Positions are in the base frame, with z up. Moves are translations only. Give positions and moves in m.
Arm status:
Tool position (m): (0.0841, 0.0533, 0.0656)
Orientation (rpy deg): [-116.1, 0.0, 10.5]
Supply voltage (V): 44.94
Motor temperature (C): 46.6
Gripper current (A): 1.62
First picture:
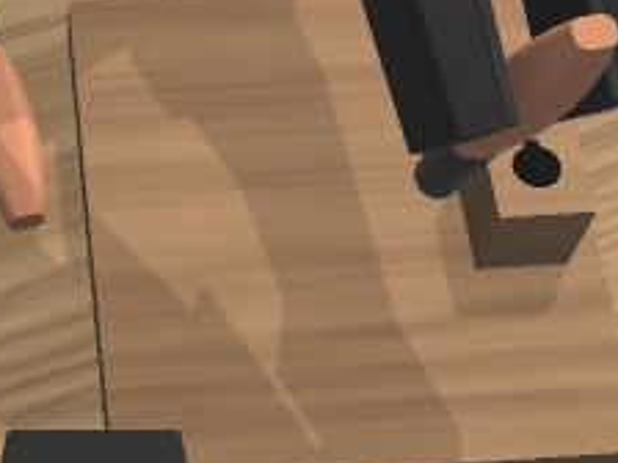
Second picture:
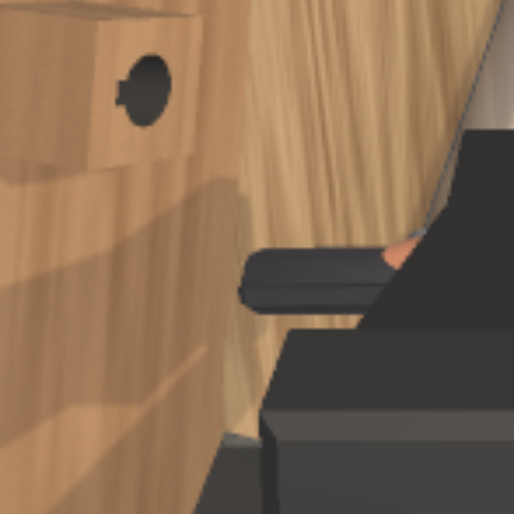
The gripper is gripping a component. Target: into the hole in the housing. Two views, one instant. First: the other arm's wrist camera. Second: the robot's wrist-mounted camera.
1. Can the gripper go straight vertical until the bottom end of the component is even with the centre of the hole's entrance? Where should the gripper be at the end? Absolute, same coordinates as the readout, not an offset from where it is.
(0.0841, 0.0533, 0.0559)
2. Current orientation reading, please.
[-116.1, 0.0, 10.5]
